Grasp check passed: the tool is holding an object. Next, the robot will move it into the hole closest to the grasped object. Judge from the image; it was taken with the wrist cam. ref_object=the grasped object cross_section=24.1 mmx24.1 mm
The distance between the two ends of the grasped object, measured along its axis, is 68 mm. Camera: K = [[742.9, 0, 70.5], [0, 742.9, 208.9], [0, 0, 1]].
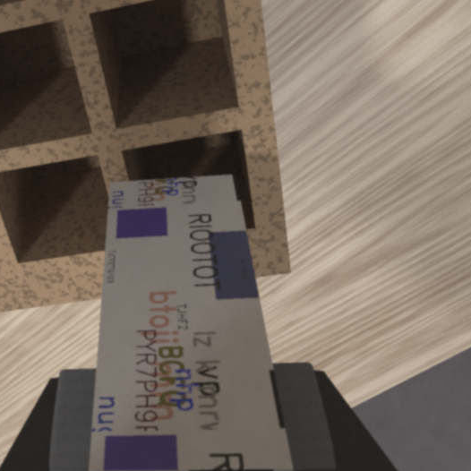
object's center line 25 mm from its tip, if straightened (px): (179, 309)
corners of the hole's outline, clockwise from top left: (121, 150), (242, 129), (255, 228), (143, 244)
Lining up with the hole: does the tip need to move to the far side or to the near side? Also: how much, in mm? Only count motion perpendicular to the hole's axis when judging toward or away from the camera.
near side, 1.3 mm
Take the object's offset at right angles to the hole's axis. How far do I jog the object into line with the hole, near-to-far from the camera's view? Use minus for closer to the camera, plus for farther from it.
-1.3 mm
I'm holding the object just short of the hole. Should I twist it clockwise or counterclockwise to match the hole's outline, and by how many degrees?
Counterclockwise, 7 degrees.
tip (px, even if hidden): (174, 227)
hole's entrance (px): (190, 190)
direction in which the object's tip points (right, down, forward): [0.08, -0.55, 0.83]
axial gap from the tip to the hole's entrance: 11.5 mm
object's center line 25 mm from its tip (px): (179, 309)
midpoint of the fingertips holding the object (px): (183, 382)
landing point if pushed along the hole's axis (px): (173, 197)
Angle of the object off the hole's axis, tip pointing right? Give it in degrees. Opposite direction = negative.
0
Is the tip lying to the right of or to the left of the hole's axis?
left
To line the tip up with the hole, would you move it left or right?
right
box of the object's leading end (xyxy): [113, 175, 232, 274]
